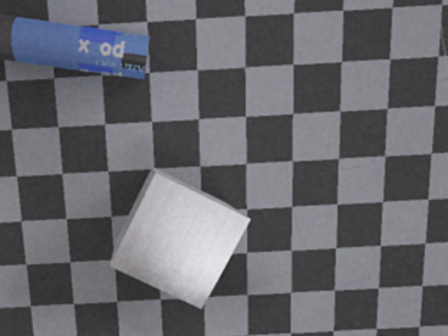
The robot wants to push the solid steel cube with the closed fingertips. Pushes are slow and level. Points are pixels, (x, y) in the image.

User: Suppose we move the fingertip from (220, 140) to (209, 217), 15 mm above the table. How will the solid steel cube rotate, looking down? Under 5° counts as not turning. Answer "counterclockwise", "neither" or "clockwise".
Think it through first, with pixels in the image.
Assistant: In the image, it goes mostly down.
The center of mass is at (174, 231).
The push's line passes right of the center of mass.
Pushing down, right of the center of mass, turns it clockwise.
Answer: clockwise
